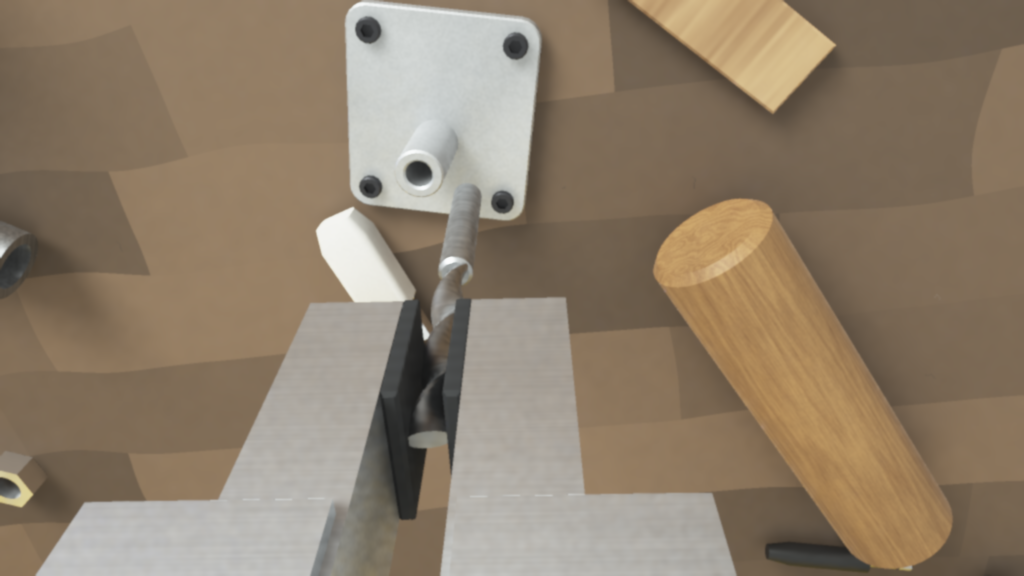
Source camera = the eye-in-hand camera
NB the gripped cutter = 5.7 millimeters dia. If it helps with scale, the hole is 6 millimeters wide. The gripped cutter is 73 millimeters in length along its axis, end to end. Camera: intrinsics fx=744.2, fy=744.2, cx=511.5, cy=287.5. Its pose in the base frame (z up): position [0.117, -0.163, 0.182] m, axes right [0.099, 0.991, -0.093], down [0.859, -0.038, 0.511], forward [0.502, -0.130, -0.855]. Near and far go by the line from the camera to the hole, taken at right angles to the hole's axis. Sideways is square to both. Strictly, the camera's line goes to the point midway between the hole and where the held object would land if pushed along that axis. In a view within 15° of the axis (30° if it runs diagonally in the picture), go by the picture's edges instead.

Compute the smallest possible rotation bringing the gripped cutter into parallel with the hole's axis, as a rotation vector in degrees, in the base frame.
[5, 0, 0]

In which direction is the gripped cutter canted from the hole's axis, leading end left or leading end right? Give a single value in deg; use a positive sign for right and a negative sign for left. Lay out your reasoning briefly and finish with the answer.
Leading end at [467, 195]
50 mm back along its center line: [446, 332]
If it were straight, that would be at [418, 333]
The difference has a component of 24.1 px right
At about 6.87 px/mm, that's 24.1 / 6.87 = 3.5 mm
Its back end leans asin(3.5 / 50) = 4° that way, so its leading end points left
=> -4

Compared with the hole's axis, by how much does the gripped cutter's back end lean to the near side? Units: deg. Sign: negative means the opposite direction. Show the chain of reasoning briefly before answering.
Leading end at [467, 195]
50 mm back along its center line: [446, 332]
If it were straight, that would be at [418, 333]
The difference has a component of 11.5 px to the near side
At about 5.6 px/mm, that's 11.5 / 5.6 = 2.1 mm
Its back end leans asin(2.1 / 50) = 2° that way, so its leading end points to the far side
=> +2

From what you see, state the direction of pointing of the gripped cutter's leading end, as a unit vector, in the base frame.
[0.00, -0.08, -1.00]

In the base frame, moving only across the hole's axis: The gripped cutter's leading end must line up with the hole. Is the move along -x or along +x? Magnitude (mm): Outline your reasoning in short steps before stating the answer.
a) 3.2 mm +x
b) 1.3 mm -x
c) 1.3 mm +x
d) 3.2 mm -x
Move right ≈ -11.0 mm, along [0.50, 0.86, 0.00]
Move to the far side ≈ 4.9 mm, along [0.86, -0.50, 0.00]
x: -11.0 × 0.5 + 4.9 × 0.86 = -1.3 mm
=> b

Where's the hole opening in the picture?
[418, 174]

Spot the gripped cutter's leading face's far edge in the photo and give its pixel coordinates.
[463, 204]

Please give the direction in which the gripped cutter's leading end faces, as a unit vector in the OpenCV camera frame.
[0.01, -0.51, 0.86]

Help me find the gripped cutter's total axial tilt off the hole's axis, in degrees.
5
